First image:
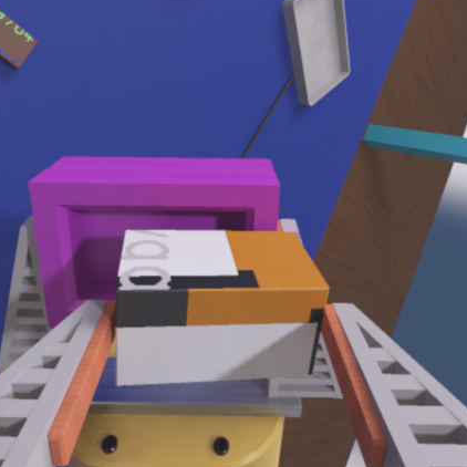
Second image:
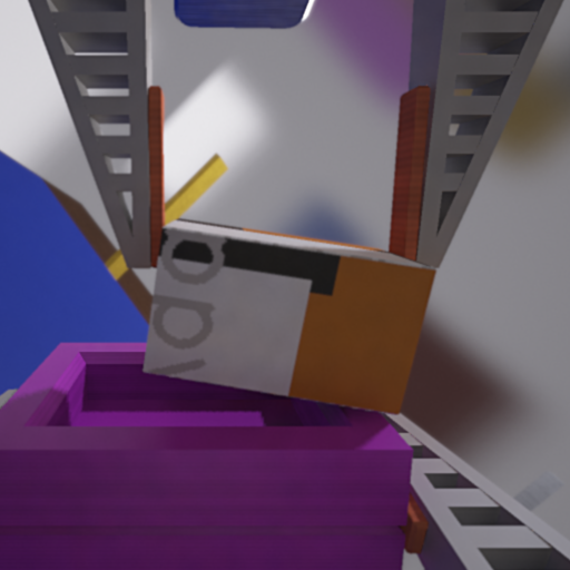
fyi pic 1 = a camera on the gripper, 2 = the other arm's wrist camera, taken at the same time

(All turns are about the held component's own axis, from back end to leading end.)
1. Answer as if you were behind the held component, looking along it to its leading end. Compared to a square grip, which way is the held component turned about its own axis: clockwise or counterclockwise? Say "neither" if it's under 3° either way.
Clockwise

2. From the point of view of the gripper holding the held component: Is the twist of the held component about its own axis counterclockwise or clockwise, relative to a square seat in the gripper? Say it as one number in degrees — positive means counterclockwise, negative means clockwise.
-4

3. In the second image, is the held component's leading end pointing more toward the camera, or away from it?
Away

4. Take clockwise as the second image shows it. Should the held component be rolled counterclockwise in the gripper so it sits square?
Yes

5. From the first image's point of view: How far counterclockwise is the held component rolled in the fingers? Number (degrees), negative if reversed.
-4
